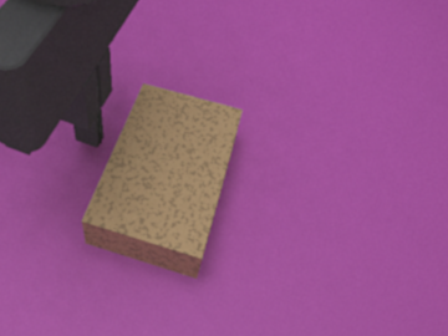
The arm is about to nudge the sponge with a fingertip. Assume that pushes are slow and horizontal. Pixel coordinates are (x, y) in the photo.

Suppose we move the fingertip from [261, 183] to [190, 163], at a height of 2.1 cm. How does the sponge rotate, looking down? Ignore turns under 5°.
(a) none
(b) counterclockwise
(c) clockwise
b
